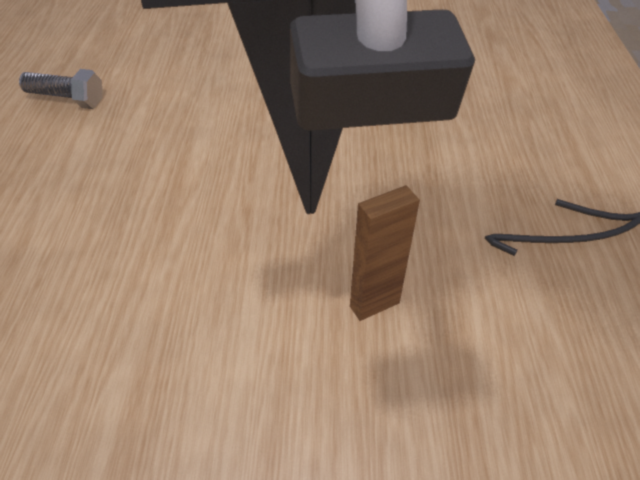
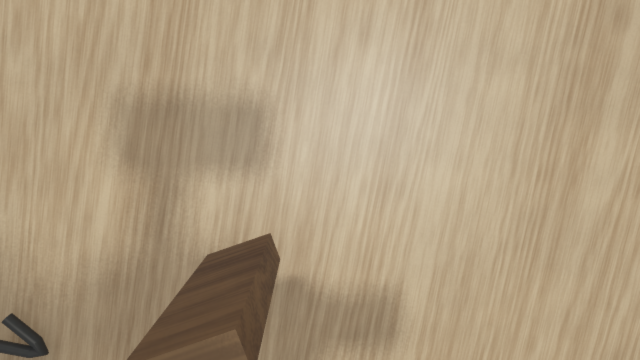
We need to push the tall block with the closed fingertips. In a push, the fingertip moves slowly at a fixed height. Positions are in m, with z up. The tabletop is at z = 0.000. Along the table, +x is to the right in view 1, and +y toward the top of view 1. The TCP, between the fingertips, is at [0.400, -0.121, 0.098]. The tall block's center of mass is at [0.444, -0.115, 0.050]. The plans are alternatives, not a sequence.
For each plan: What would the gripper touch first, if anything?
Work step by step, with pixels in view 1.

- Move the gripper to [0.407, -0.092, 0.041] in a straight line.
Path of the gripper's tip: [310, 211] to [321, 240]
Height above the table: 0.098 m to 0.041 m
Nothing is in the way.
Answer: Nothing

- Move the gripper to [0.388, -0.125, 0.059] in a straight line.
Path of the gripper's tip: [310, 211] to [290, 261]
Height above the table: 0.098 m to 0.059 m
Nothing is in the way.
Answer: Nothing

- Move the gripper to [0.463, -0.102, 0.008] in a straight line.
Path of the gripper's tip: [310, 211] to [401, 283]
Height above the table: 0.098 m to 0.008 m
After 0.031 m, a finger hits the tall block at [358, 203].
Answer: The tall block

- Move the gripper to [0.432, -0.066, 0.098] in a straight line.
Path of the gripper's tip: [310, 211] to [363, 147]
Height above the table: 0.098 m to 0.098 m
Nothing is in the way.
Answer: Nothing
